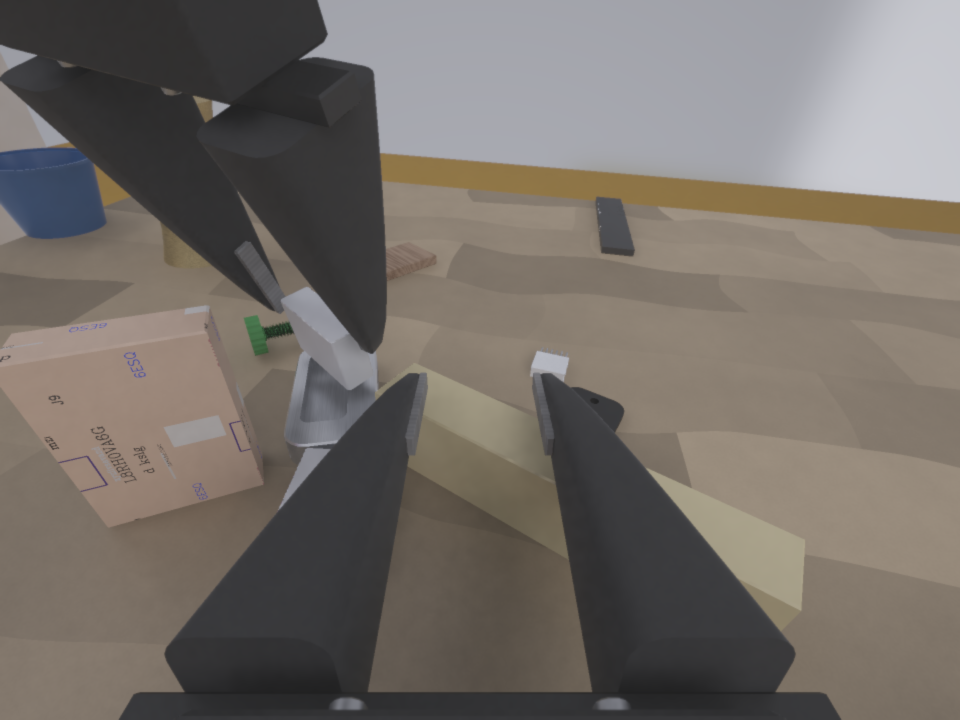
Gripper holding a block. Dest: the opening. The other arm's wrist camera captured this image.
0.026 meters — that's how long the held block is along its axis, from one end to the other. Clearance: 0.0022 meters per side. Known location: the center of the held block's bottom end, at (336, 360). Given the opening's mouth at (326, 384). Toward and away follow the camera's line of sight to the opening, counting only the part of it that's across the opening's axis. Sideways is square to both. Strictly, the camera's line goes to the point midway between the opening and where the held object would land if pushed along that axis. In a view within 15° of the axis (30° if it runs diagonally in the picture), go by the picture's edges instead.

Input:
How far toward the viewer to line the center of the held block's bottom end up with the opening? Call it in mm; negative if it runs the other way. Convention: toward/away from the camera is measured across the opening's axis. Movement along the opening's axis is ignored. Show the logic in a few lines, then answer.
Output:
Lower end at (336, 360), opening at (326, 384)
Gap along the axis ≈ 4.5 mm
Pushed straight in, it lands at (337, 368)
Its miss has a component of 13.5 px away from the viewer
Scale that way ≈ 1.4 px/mm
Offset = 13.5 / 1.4 = 9.6 mm
So: 9.6

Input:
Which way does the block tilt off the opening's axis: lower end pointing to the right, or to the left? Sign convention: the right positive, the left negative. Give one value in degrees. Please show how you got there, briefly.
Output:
Lower end at (336, 360)
20 mm back along its center line: (322, 325)
If it were straight, that would be at (329, 321)
The difference has a component of 6.9 px to the left
At about 2.57 px/mm, that's 6.9 / 2.57 = 2.7 mm
Its rear end leans asin(2.7 / 20) = 8° that way, so its lower end points to the right
So: 8

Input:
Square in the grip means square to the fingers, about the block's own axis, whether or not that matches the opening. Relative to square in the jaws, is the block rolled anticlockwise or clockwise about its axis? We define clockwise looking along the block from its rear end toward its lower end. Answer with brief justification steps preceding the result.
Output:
Across its lower end, its midline runs from (323, 368) to (348, 352)
Square in the fingers, that would run from (326, 370) to (346, 351)
So it's rolled about 17° clockwise
So: clockwise

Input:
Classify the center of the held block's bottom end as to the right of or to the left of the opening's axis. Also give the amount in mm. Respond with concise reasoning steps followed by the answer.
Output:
Lower end at (336, 360), opening at (326, 384)
Gap along the axis ≈ 4.5 mm
Pushed straight in, it lands at (337, 368)
Its miss has a component of 13.6 px to the right
Scale that way ≈ 2.43 px/mm
Offset = 13.6 / 2.43 = 5.6 mm
So: right, 5.6 mm

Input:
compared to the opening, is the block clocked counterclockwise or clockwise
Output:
counterclockwise

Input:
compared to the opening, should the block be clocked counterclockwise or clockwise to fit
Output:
clockwise

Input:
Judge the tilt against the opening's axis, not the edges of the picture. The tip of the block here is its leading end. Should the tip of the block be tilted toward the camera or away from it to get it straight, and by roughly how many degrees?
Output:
Toward the camera, 5°

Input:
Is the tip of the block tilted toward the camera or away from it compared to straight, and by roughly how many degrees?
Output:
Away from the camera, 5°
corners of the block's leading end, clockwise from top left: (299, 347), (324, 332), (375, 374), (349, 391)
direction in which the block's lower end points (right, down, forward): [0.05, 0.72, 0.70]
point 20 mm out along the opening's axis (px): (318, 345)
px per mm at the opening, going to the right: 2.5
